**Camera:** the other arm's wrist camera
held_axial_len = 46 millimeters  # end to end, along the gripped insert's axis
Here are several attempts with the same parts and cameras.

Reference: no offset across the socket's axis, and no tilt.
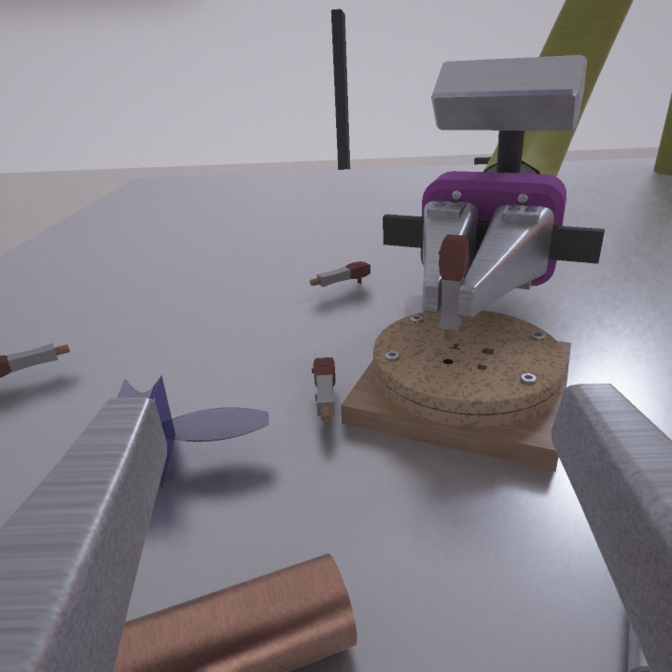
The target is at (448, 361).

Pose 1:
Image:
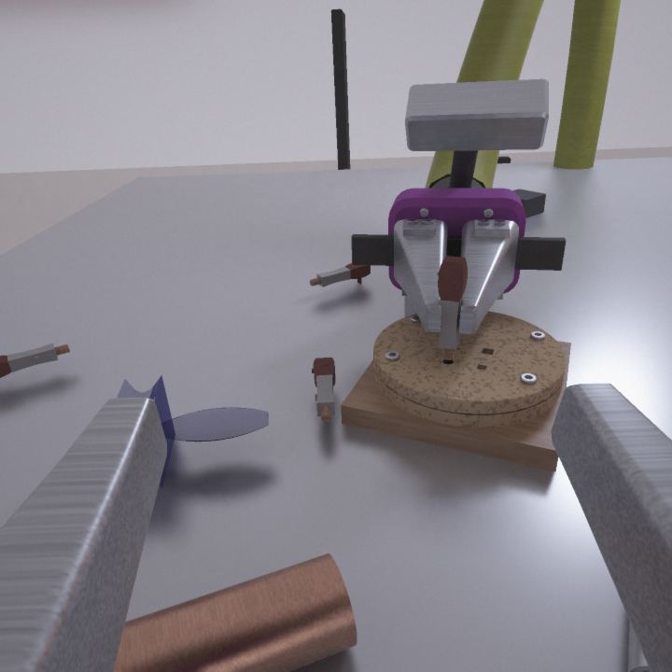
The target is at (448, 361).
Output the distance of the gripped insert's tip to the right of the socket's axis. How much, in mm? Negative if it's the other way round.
0.0

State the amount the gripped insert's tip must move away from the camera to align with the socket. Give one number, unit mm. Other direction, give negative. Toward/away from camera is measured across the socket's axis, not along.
0.0

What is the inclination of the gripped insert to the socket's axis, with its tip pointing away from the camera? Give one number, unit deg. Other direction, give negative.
0
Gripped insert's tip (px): (448, 357)

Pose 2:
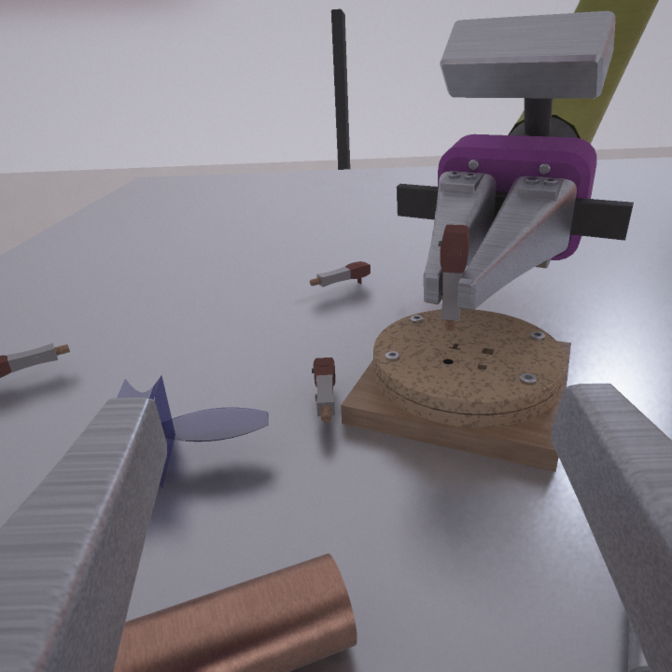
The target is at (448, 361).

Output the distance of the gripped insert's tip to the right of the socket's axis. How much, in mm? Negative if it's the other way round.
-0.1

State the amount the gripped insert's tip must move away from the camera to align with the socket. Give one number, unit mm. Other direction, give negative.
3.8

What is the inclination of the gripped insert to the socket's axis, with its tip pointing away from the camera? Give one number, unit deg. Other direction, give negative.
10
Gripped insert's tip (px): (449, 328)

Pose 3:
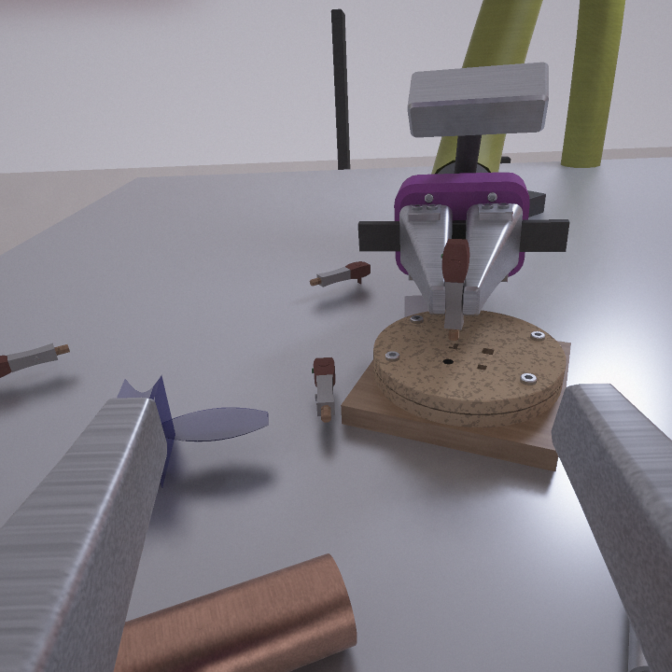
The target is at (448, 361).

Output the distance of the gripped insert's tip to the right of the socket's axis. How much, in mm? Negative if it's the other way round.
1.8

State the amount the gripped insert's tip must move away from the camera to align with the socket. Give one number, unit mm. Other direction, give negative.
-10.1

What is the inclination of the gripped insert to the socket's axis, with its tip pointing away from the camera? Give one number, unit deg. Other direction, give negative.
1
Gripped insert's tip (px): (453, 338)

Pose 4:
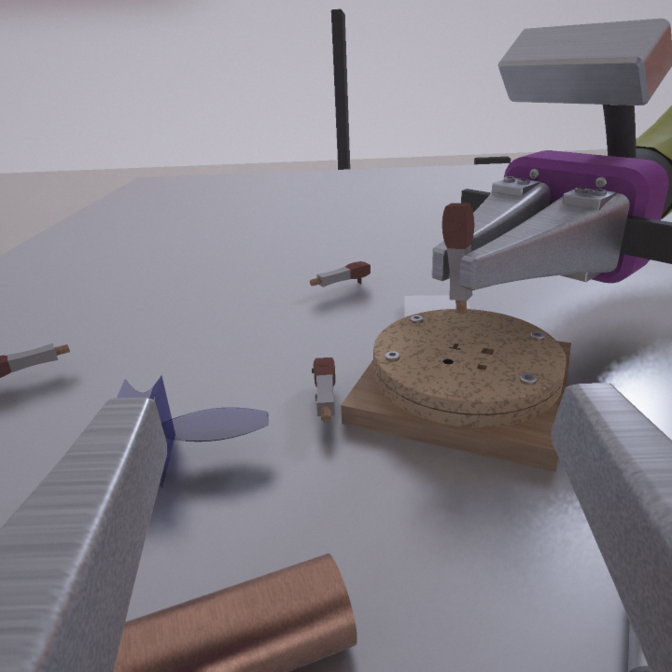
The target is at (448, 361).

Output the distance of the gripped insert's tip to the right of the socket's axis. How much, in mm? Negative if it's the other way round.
4.4

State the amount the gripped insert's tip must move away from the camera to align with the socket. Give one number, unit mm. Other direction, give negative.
-4.0

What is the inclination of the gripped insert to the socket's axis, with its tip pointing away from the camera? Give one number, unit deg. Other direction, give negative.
-3
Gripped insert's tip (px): (461, 312)

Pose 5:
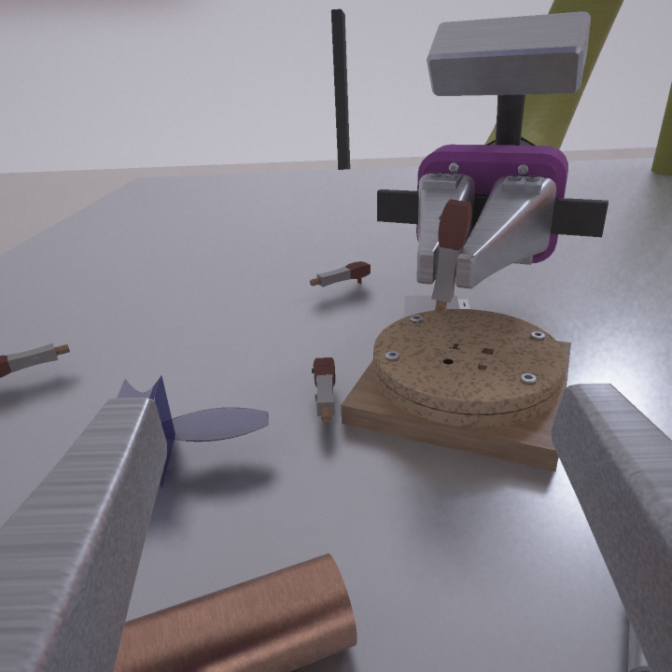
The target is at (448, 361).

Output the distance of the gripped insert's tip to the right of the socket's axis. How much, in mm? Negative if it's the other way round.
-4.5

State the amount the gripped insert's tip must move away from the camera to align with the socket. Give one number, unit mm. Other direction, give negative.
5.5

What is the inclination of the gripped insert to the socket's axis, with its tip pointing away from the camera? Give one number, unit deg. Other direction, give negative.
2
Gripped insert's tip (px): (440, 311)

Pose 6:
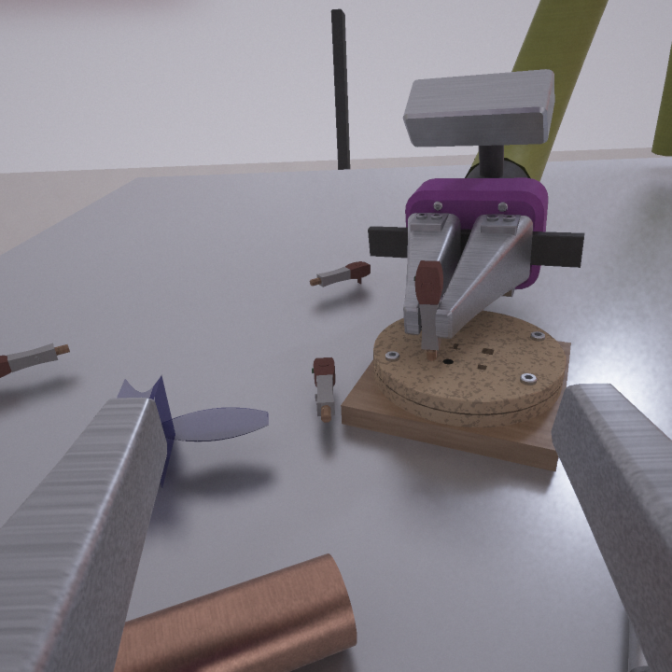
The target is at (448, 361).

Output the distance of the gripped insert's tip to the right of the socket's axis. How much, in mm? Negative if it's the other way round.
-7.3

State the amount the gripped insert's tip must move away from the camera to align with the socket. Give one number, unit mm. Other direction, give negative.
-1.8

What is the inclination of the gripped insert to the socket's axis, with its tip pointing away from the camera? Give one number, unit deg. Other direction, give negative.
4
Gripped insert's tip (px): (431, 358)

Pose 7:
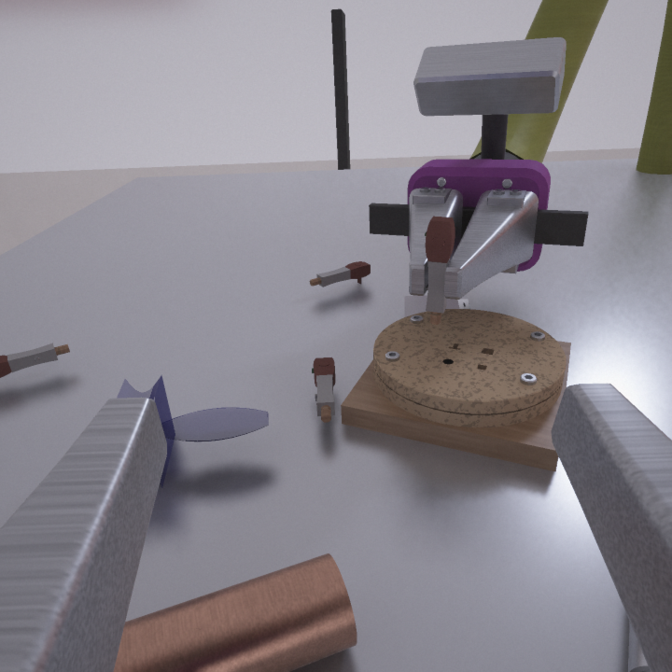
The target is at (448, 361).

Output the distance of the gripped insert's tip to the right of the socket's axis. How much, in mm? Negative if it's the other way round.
-6.4

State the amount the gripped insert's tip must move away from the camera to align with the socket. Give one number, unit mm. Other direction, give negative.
-3.1

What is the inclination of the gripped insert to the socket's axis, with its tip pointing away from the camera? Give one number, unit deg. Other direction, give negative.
0
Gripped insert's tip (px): (435, 322)
